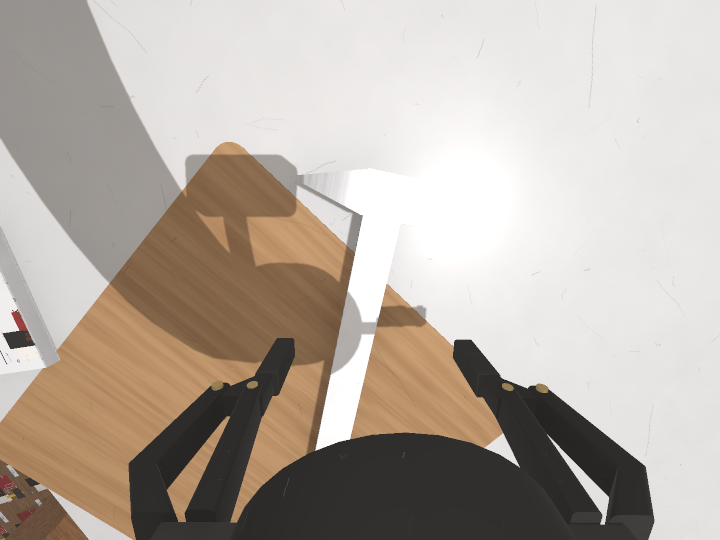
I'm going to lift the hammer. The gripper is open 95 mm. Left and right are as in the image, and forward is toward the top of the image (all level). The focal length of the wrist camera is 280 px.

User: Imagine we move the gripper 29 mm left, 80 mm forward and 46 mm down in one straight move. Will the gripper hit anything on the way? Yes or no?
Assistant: Yes

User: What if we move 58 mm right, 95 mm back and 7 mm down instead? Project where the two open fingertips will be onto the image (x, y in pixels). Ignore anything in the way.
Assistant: [386, 465] and [521, 466]

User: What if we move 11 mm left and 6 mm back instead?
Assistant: [277, 357] and [434, 358]
